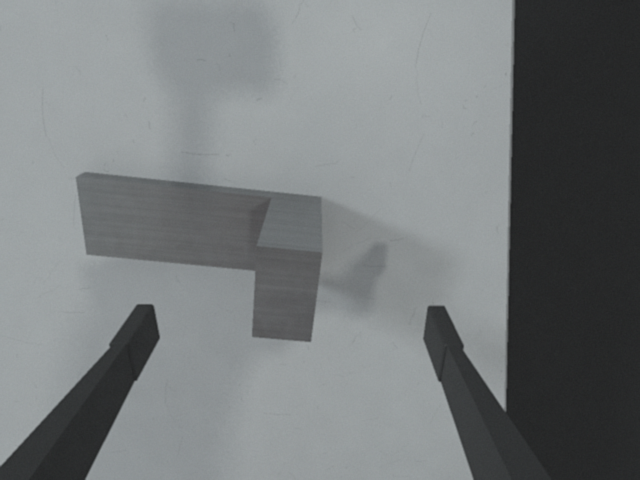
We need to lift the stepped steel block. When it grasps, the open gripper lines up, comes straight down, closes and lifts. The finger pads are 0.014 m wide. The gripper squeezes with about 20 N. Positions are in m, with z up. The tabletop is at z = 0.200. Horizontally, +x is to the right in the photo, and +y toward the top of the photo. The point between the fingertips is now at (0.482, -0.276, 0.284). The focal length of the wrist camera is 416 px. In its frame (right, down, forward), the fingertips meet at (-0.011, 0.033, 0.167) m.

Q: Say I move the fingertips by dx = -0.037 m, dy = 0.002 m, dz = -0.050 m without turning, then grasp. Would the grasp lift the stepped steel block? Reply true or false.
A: true

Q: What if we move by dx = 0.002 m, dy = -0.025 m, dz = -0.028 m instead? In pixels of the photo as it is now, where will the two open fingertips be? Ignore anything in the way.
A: (191, 330) and (411, 330)

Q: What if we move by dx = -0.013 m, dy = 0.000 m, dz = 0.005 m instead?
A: (119, 328) and (393, 329)

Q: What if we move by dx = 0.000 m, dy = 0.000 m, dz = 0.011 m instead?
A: (146, 338) and (430, 339)

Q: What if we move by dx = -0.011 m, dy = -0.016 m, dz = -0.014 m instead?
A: (148, 332) and (388, 333)
